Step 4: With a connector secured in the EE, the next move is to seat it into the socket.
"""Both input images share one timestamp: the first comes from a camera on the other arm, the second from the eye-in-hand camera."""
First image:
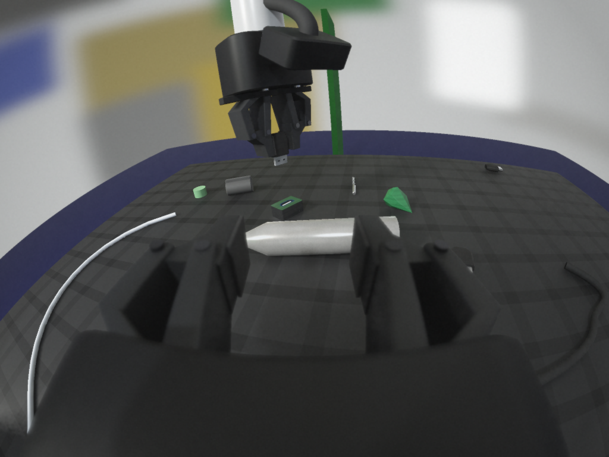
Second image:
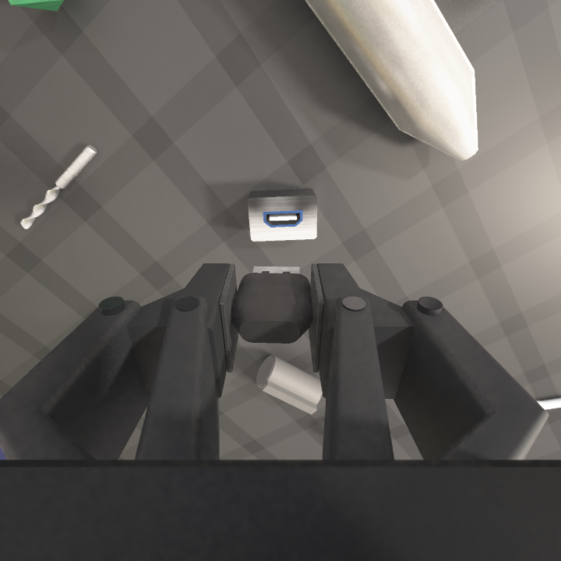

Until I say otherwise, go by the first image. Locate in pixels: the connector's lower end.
(280, 164)
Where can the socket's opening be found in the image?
(286, 202)
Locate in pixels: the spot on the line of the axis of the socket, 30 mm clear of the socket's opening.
(282, 175)
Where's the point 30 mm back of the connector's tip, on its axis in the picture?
(277, 133)
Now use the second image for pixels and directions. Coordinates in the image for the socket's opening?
(283, 219)
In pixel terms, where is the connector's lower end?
(276, 272)
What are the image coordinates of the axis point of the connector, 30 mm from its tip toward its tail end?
(270, 329)
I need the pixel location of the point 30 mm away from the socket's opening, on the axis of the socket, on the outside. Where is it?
(283, 247)
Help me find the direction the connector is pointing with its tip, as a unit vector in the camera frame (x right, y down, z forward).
[0.04, -0.46, 0.89]
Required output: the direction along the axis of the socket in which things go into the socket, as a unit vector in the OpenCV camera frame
[0.00, -0.48, 0.88]
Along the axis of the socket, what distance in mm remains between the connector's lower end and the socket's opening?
40 mm
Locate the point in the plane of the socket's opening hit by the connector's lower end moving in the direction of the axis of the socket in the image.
(277, 229)
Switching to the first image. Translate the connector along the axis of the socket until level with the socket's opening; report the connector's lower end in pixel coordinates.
(285, 200)
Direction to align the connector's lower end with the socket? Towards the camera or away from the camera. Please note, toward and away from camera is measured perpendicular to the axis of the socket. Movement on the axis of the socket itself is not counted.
towards
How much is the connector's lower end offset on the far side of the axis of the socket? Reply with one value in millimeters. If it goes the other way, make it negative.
5
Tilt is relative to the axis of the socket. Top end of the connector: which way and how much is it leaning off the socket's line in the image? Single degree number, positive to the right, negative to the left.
2.7°
